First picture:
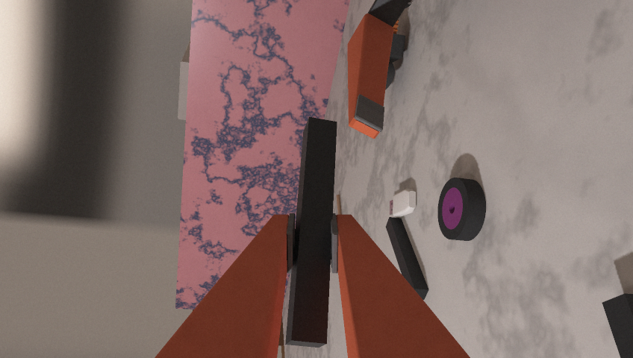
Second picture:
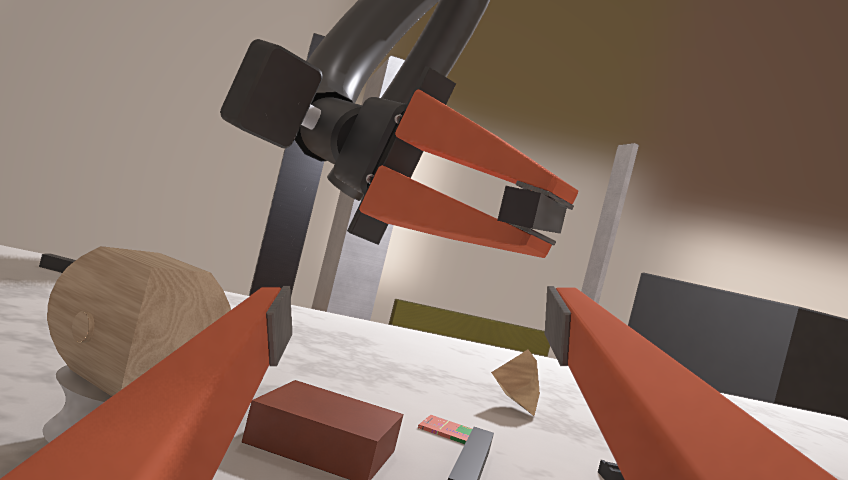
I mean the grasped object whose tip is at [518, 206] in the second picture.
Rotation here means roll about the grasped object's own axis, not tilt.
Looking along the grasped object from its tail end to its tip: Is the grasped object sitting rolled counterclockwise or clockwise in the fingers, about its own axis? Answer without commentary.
Clockwise
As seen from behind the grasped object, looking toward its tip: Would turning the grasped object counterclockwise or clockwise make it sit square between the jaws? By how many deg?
Counterclockwise, 12.4°
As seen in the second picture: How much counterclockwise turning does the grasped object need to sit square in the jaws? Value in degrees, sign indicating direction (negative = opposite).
-12.4
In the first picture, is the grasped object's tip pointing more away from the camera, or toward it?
Away
